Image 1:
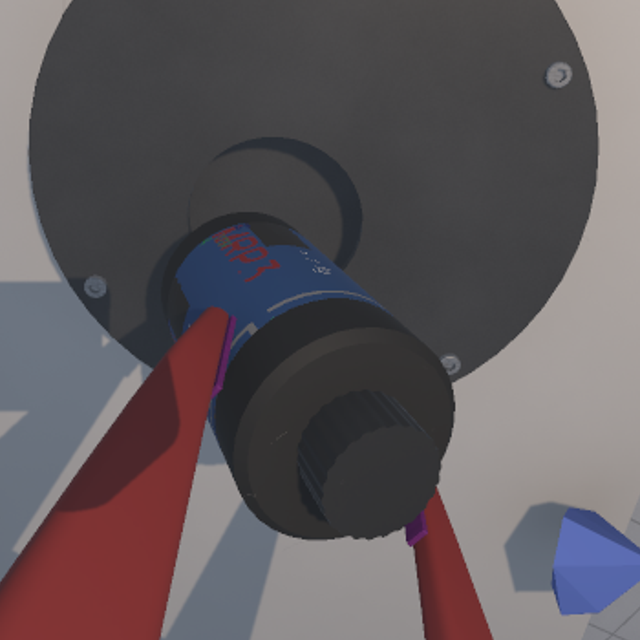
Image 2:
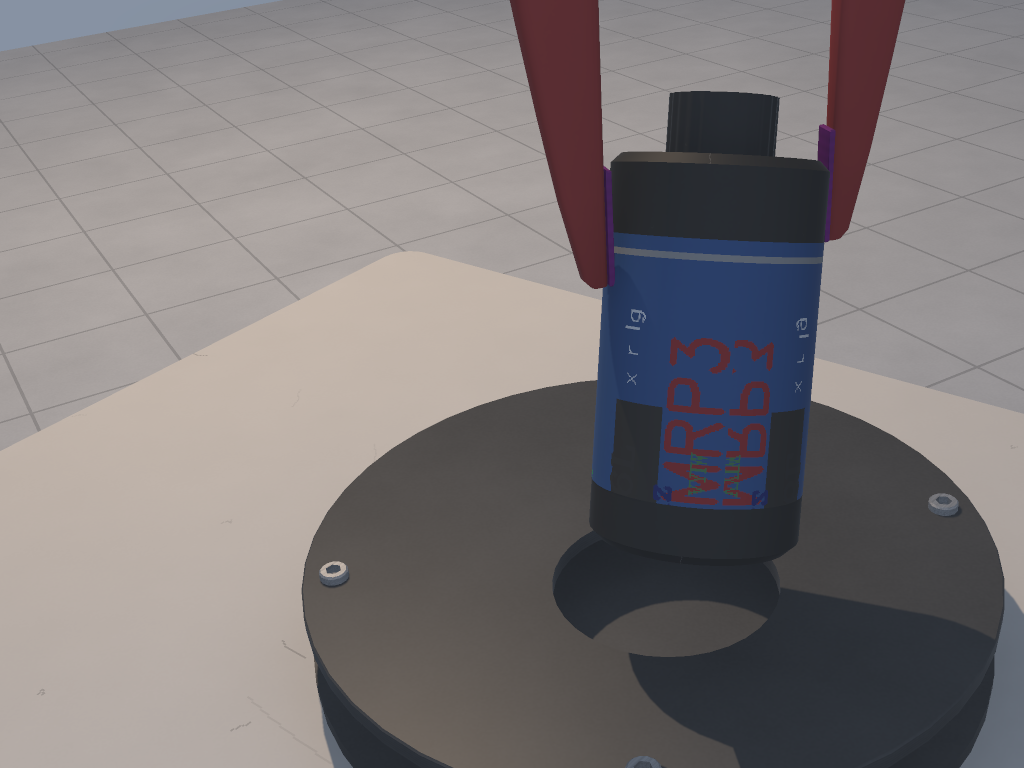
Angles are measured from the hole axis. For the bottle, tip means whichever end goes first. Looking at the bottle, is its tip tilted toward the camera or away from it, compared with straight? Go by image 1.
away
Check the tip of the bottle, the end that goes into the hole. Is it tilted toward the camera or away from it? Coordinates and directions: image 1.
Away from it
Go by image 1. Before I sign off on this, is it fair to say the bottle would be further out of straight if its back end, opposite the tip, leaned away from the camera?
No
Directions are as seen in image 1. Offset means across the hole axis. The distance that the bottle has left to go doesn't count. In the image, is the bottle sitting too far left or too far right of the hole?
Left
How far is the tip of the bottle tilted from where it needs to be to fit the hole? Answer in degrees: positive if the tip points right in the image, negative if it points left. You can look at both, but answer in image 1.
-20°
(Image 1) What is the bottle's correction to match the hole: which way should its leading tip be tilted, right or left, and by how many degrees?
Right, 20 degrees
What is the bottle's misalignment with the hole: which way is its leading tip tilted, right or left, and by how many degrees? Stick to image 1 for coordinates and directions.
Left, 20 degrees
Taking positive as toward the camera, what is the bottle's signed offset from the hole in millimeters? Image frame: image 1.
-12 mm
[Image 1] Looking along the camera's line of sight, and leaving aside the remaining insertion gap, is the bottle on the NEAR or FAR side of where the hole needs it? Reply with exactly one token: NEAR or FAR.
FAR
